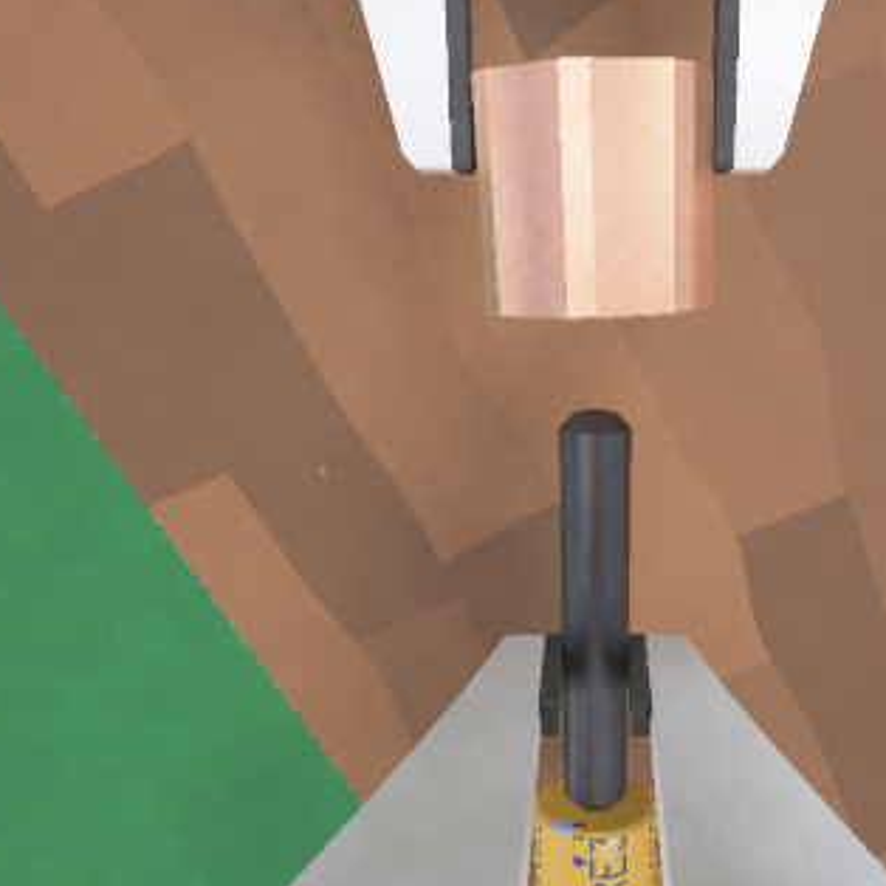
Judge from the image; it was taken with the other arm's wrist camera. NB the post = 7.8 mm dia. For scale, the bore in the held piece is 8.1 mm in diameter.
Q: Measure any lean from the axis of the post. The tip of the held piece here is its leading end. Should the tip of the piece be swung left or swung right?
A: It should be swung left.
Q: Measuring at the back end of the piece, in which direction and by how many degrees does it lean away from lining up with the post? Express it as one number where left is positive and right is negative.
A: +2°
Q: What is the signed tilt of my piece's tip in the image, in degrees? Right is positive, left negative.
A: 2°
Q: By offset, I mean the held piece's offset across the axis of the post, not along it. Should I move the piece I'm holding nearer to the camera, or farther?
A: I should move it nearer.
